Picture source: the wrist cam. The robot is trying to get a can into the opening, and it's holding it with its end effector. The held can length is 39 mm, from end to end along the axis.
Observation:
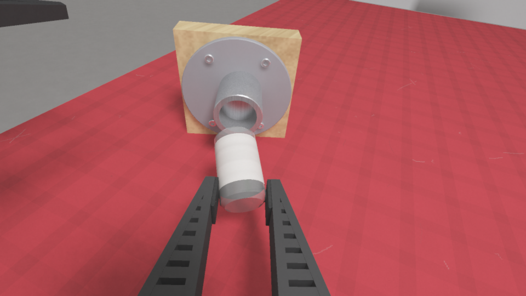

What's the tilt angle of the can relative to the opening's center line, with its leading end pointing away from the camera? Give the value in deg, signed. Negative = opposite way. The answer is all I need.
-15
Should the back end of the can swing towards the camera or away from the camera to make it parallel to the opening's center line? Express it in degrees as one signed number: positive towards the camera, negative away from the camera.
15
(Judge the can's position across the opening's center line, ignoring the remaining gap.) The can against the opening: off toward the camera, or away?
toward the camera
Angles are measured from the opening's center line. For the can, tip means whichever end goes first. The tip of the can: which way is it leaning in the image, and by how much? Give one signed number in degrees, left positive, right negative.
11°
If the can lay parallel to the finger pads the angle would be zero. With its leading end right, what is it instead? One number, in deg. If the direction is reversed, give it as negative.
-10
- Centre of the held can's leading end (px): (234, 136)
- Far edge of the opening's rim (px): (236, 131)
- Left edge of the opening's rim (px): (218, 114)
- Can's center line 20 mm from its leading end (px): (239, 169)
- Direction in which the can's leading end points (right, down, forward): [-0.17, -0.83, 0.53]
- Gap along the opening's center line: 21.0 mm
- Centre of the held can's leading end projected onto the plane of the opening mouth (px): (236, 114)
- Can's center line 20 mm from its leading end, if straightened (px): (231, 162)
